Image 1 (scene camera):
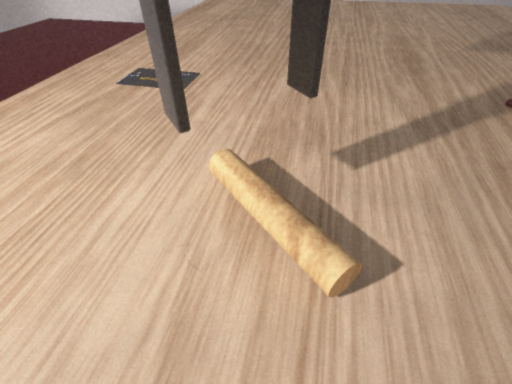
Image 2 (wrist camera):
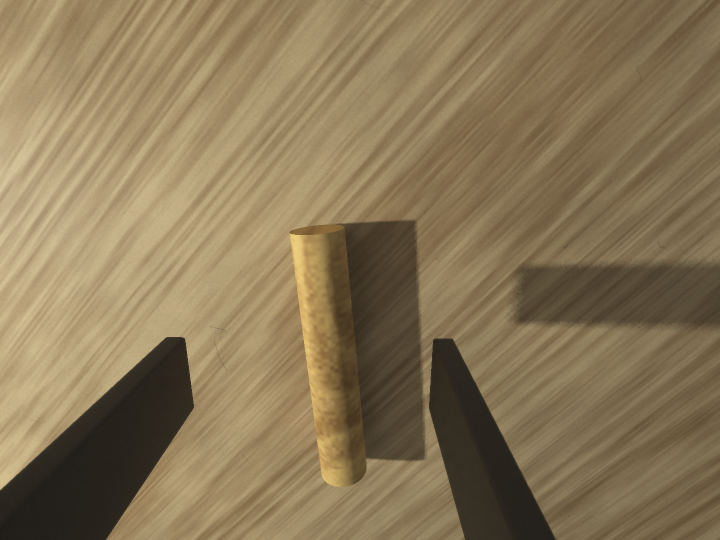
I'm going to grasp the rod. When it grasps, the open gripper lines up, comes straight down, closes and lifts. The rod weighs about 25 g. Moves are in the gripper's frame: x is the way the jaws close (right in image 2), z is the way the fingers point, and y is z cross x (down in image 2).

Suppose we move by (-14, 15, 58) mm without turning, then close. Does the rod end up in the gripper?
Yes.

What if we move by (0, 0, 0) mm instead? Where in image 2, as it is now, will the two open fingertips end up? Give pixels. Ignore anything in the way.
(191, 372) and (430, 373)

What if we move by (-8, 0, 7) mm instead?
(176, 358) and (400, 359)

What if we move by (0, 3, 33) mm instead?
(230, 331) and (414, 332)

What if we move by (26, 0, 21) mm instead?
(295, 338) and (496, 339)

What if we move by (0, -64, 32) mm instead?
(210, 136) and (423, 137)

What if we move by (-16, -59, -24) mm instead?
(8, 150) and (380, 152)

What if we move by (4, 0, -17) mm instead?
(181, 408) and (460, 409)
